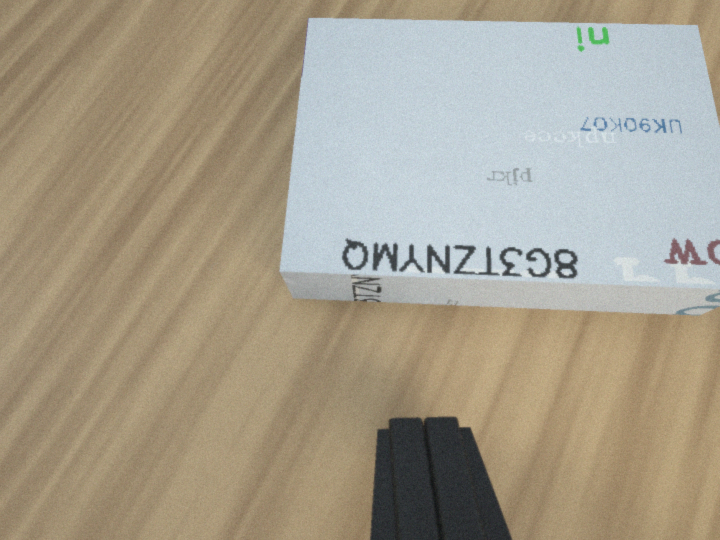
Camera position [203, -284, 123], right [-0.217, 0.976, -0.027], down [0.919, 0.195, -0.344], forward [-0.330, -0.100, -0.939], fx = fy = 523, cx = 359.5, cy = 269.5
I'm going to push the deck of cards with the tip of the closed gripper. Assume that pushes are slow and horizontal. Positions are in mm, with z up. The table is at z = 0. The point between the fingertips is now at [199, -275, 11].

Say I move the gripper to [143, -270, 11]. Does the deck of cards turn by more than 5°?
No.

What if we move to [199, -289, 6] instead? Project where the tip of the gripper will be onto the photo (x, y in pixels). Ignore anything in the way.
[356, 437]

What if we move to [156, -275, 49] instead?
[489, 174]

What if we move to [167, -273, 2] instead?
[451, 314]

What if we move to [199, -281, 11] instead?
[393, 445]
